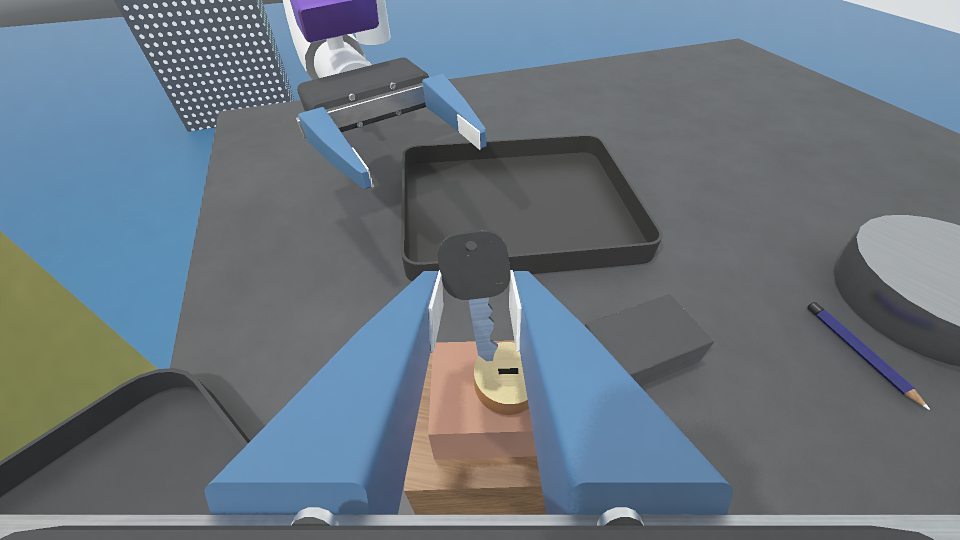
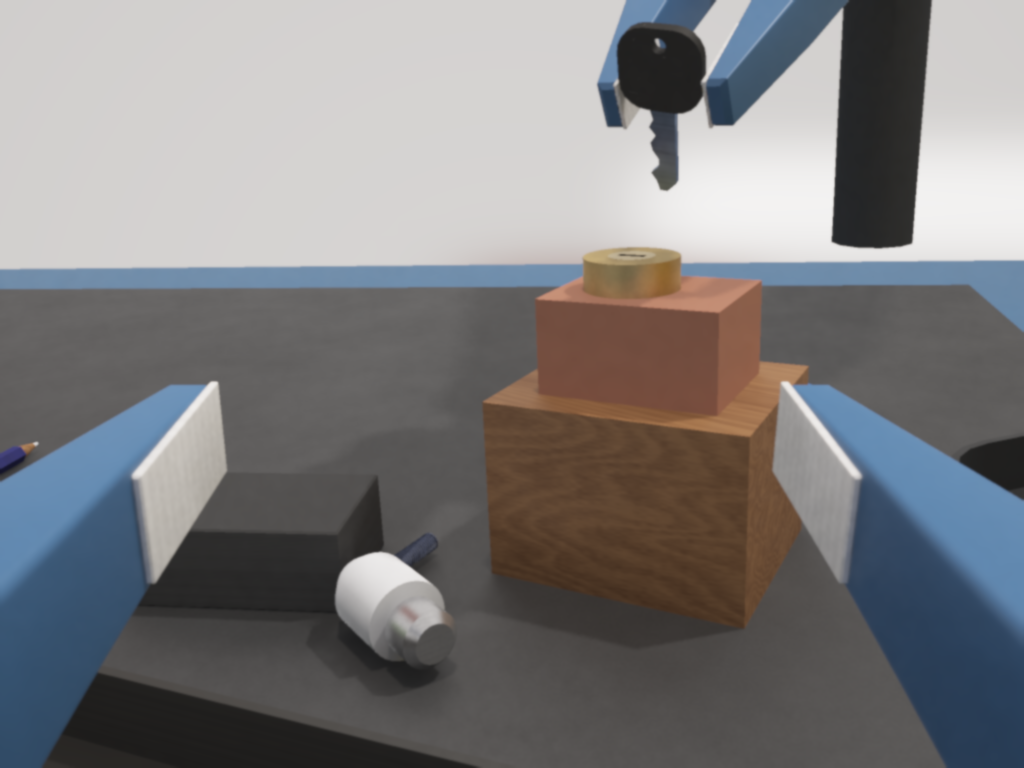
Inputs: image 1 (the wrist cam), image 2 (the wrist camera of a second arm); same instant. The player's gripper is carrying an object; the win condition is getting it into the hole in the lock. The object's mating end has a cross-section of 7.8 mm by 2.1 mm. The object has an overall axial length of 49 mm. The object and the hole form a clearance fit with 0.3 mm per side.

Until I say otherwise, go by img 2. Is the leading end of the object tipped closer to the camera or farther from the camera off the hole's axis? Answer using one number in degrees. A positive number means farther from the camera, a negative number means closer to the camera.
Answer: 28
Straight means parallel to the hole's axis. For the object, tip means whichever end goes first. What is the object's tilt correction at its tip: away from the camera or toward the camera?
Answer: The tip needs 28° toward the camera.
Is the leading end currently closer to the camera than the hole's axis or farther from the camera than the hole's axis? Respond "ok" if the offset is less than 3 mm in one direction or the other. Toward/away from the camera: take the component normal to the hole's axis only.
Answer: ok
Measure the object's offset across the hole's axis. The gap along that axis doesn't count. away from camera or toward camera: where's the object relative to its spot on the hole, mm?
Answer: away from camera, 2.1 mm
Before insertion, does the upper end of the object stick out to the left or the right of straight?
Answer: left
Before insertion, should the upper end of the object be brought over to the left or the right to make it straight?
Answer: right
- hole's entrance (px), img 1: [508, 371]
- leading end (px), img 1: [489, 359]
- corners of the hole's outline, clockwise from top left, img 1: [498, 368], [518, 368], [518, 373], [498, 374]
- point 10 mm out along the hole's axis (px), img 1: [509, 358]
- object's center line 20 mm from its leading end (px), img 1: [481, 310]
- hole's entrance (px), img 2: [631, 255]
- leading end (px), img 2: [665, 188]
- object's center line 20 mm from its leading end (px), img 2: [663, 126]
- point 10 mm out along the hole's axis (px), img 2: [631, 220]
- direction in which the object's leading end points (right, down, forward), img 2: [0.13, 0.70, 0.70]
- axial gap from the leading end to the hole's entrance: 18.5 mm
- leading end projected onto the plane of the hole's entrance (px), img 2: [665, 253]
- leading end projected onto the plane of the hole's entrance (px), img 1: [489, 383]
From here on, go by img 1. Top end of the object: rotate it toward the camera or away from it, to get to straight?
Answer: Toward
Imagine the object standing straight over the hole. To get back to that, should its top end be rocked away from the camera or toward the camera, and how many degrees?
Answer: Toward the camera, 26 degrees.
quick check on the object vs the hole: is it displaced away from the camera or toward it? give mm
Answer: toward the camera, 6.4 mm
